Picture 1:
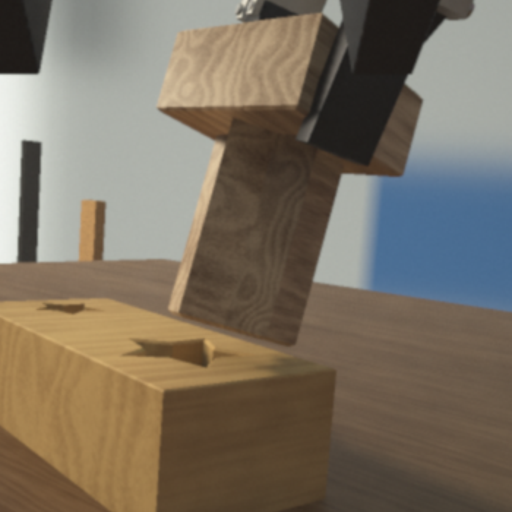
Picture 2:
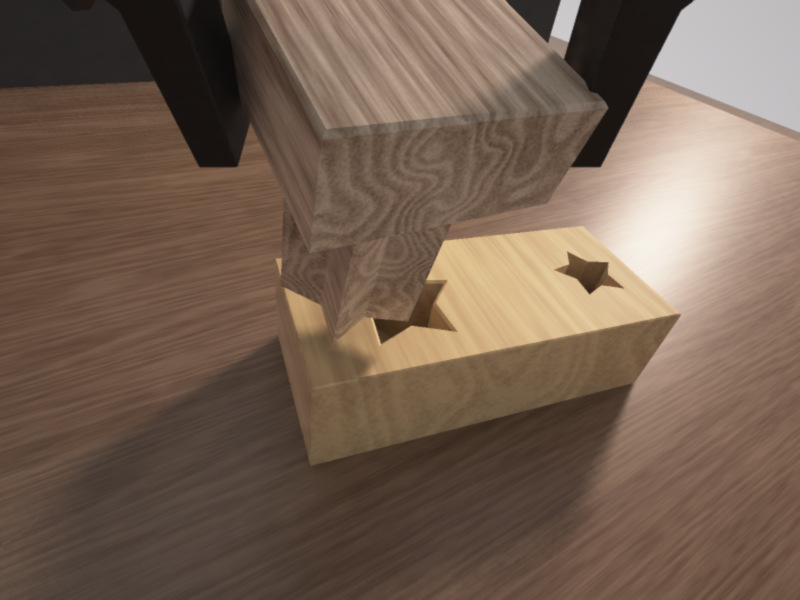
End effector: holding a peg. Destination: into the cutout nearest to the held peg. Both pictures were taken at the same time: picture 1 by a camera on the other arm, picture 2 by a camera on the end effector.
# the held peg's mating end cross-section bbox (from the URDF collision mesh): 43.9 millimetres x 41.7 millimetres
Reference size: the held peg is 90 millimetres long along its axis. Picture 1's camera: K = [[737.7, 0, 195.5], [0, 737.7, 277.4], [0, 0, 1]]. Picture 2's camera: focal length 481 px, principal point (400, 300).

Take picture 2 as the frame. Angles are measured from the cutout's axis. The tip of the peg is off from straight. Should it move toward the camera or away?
toward

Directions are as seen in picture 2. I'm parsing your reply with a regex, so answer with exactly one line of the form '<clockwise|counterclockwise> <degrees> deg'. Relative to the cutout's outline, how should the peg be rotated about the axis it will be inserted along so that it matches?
clockwise 8 deg

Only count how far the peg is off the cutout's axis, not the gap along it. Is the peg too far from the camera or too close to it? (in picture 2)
Too close to the camera, by 9.9 mm.

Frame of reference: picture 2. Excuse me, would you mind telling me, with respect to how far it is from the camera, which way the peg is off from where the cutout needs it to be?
Too near the camera

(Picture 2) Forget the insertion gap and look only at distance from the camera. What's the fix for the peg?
Move it away from the camera.

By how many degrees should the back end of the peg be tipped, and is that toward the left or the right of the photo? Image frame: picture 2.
6°, toward the left.

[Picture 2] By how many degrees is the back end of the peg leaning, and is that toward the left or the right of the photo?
6°, toward the right.

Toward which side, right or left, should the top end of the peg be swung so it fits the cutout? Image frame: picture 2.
left

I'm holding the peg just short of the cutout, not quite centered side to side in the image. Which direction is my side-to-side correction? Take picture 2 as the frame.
Rightward.

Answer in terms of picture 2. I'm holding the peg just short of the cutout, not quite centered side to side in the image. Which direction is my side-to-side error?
Leftward.
